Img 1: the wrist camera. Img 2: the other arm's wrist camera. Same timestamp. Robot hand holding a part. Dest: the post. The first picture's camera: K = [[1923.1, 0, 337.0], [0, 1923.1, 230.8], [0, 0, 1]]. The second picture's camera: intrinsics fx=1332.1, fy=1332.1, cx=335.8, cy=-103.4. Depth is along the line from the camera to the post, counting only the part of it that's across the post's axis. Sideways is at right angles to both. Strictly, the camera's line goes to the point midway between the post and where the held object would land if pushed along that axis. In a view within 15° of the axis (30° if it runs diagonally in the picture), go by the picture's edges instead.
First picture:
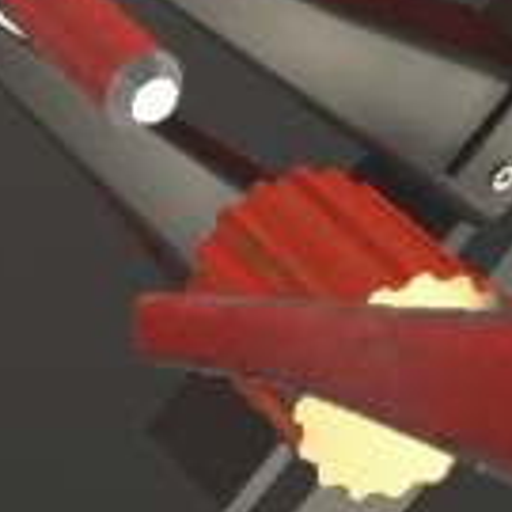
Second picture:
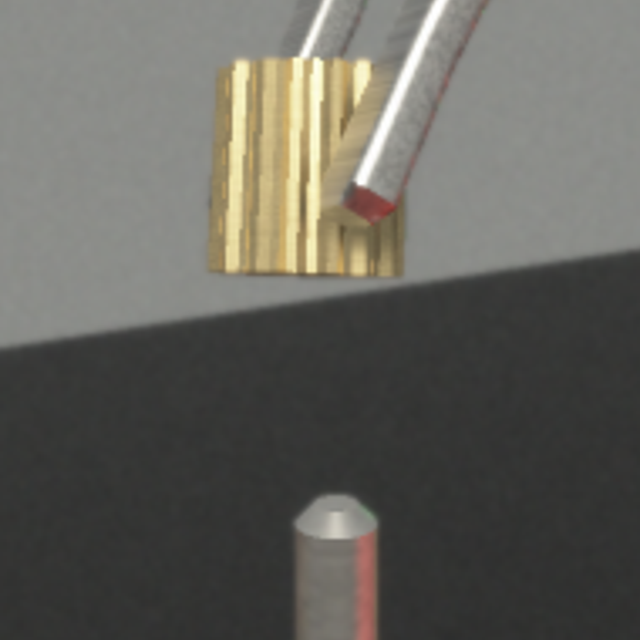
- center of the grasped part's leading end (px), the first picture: [290, 272]
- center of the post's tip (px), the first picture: [154, 100]
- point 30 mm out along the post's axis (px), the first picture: [340, 274]
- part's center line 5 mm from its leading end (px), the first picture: [316, 298]
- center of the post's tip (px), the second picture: [336, 503]
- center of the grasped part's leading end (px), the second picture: [305, 275]
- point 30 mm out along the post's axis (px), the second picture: [336, 211]
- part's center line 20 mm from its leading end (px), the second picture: [311, 83]
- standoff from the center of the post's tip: 23.8 mm
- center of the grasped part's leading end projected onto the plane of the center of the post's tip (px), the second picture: [304, 511]
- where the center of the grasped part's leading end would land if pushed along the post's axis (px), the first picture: [148, 136]
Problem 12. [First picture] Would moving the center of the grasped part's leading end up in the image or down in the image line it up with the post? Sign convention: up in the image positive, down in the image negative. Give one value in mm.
2.9
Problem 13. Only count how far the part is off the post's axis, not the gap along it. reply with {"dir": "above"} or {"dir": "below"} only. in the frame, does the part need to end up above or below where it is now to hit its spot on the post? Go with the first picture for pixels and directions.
{"dir": "above"}
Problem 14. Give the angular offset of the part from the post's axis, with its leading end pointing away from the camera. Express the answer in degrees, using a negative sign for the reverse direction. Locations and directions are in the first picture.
13
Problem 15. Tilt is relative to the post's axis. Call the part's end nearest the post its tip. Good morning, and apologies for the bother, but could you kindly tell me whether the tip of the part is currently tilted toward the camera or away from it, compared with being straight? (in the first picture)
Away
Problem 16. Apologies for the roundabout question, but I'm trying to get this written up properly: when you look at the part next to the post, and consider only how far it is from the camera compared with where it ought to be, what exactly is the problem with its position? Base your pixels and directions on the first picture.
It's too far from the camera
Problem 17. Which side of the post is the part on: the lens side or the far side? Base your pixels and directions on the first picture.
the far side
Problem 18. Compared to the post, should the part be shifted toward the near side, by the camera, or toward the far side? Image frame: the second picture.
Toward the far side, 2.3 mm.
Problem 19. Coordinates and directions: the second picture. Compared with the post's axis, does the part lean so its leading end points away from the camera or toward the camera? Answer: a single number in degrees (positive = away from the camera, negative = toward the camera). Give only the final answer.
-13
